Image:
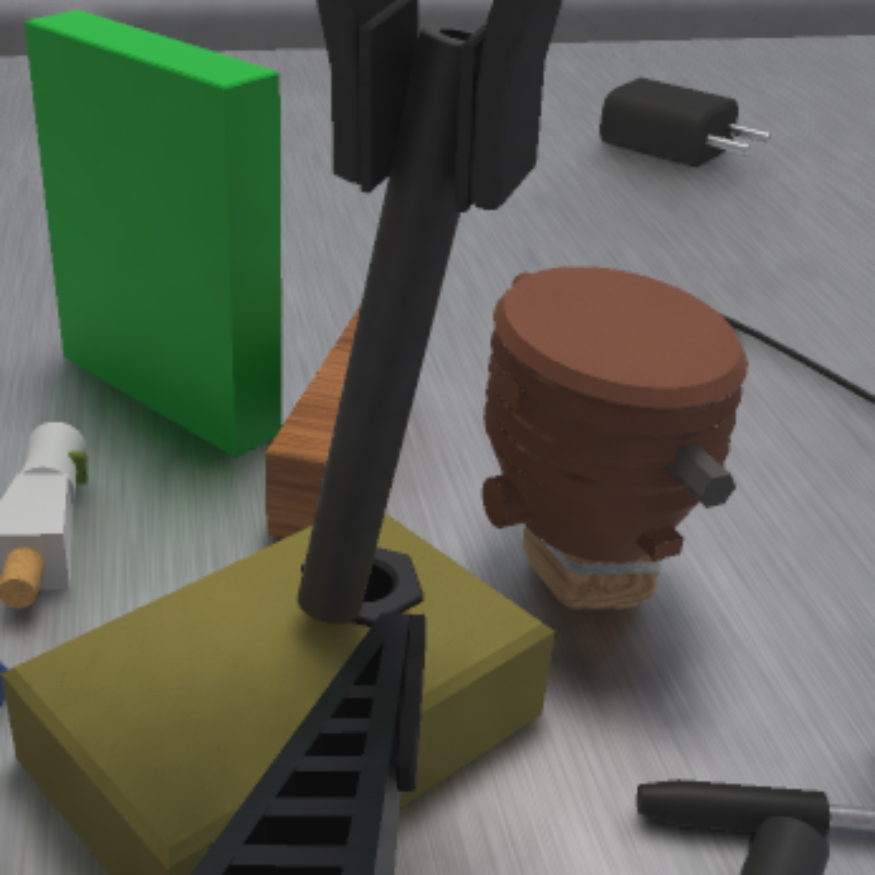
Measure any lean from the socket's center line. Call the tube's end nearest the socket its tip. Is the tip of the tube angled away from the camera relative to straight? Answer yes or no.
no

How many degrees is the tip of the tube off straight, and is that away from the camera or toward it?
4°, toward the camera

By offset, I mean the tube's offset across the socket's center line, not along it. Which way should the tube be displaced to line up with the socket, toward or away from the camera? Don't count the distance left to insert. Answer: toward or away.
away

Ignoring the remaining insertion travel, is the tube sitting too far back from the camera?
No.

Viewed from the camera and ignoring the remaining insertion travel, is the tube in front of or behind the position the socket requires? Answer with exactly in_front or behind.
in_front

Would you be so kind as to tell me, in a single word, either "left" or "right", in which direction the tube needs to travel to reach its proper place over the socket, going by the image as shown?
right

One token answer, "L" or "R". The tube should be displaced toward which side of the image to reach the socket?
R

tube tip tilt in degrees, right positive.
-10

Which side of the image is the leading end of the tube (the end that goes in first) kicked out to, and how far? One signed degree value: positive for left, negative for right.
10°
